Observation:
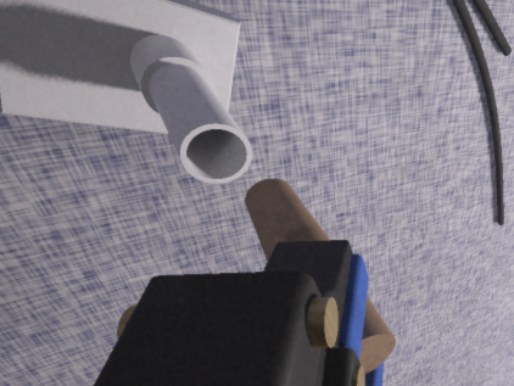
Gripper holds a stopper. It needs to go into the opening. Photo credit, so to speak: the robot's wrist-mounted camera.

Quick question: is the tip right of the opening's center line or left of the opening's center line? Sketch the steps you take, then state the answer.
Tip at [269, 196], opening at [217, 154]
Gap along the axis ≈ 24.8 mm
Pushed straight in, it lands at [236, 147]
Its miss has a component of 20.3 px right
Scale that way ≈ 4.31 px/mm
Offset = 20.3 / 4.31 = 4.7 mm
So: right
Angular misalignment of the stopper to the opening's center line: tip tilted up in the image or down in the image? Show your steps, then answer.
Tip at [269, 196]
10 mm back along its center line: [285, 226]
If it were straight, that would be at [285, 222]
The difference has a component of 4.9 px down in the image
At about 3.9 px/mm, that's 4.9 / 3.9 = 1.3 mm
Its tail end leans asin(1.3 / 10) = 7° that way, so its tip points up in the image
So: up
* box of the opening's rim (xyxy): [186, 128, 246, 179]
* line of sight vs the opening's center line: 28°
